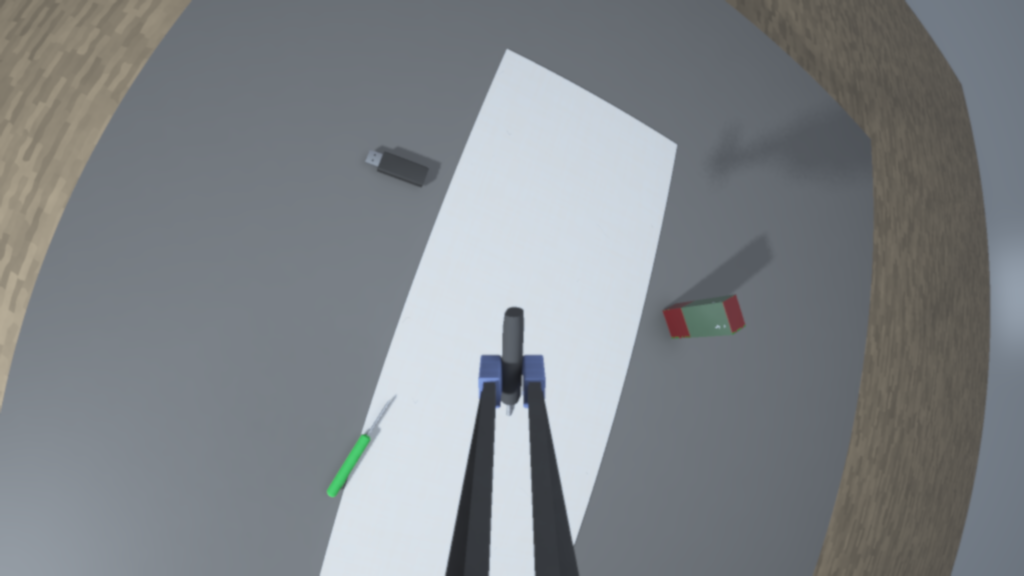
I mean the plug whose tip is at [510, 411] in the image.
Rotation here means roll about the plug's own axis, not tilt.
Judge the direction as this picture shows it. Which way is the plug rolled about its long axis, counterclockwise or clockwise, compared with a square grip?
clockwise

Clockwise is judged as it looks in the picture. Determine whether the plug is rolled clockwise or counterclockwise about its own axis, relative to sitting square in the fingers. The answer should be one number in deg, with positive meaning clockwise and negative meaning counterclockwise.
15
